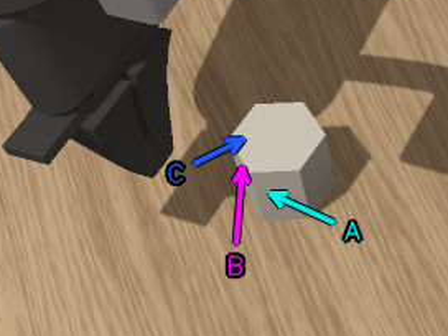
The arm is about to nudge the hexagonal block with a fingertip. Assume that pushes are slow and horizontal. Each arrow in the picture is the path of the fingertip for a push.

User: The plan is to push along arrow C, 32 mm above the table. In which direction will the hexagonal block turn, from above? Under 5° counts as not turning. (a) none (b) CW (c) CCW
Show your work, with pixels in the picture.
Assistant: The push goes from (195, 163) to (242, 140).
In the picture, it goes mostly right.
The center of mass is at (283, 161). Projected to the push's height, it's at (279, 146).
The push's line passes above the center of mass.
Pushing right, above the center of mass, turns it clockwise.
Answer: b
